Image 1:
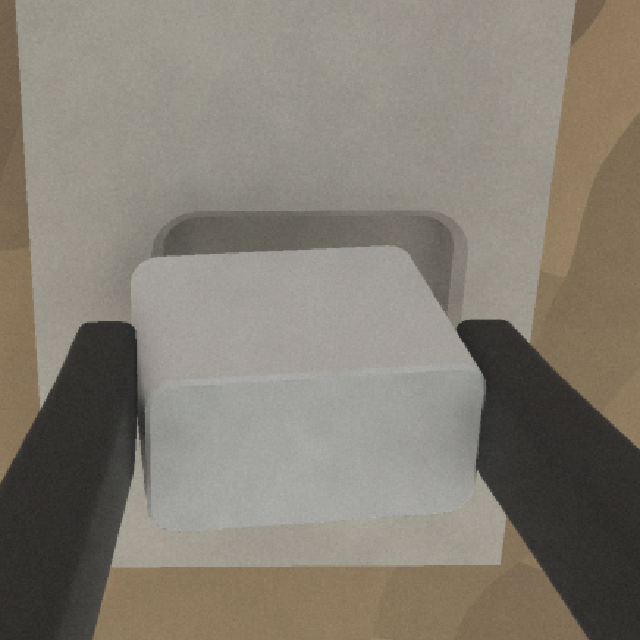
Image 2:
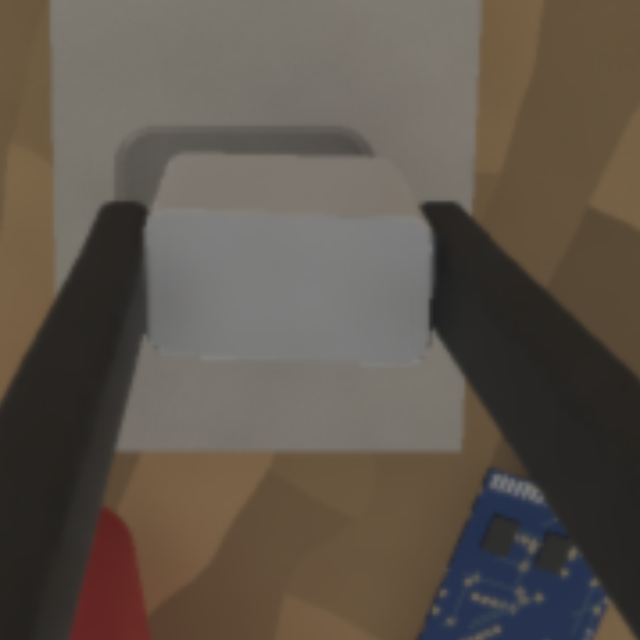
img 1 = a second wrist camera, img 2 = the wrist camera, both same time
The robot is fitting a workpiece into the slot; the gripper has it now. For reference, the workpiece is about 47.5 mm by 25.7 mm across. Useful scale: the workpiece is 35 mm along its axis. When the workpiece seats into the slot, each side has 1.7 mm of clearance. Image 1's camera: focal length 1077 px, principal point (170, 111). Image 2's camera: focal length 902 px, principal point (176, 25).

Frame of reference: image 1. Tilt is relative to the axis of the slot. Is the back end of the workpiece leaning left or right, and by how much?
Right, 5°

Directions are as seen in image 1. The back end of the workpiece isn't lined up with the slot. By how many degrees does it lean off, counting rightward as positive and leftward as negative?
+5°

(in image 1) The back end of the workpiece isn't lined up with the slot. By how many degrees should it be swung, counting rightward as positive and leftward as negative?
-5°

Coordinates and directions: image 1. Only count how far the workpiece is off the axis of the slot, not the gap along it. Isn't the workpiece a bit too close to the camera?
Yes

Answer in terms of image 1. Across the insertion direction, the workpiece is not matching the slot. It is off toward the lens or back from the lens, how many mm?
Toward the lens, 1.8 mm.

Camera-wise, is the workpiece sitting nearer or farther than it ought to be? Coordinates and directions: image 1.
nearer

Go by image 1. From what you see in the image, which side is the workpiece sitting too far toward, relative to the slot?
The left

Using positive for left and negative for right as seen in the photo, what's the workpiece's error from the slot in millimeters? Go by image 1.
+6.9 mm

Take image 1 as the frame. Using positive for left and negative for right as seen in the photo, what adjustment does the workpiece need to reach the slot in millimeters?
-6.9 mm
